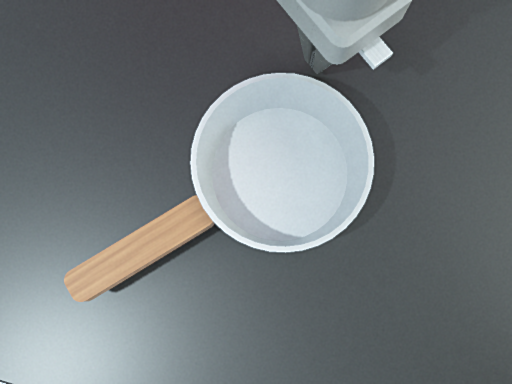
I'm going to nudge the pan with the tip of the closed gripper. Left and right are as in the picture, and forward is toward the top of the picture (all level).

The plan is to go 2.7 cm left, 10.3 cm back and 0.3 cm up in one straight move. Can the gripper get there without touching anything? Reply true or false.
false
